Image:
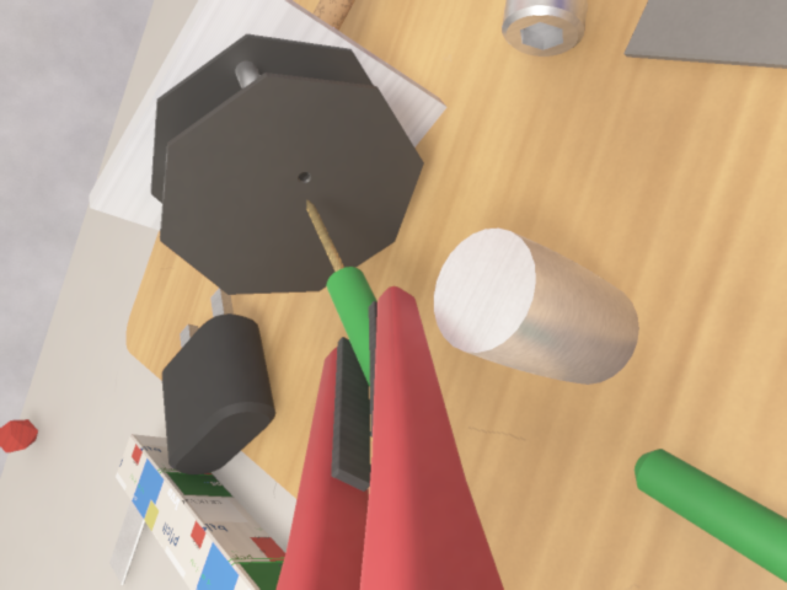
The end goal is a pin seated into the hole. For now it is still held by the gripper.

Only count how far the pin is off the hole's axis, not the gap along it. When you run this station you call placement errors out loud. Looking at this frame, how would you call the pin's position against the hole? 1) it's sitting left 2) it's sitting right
1

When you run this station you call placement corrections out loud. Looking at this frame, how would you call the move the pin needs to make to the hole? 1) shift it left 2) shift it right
2

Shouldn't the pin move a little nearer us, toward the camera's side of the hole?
Yes
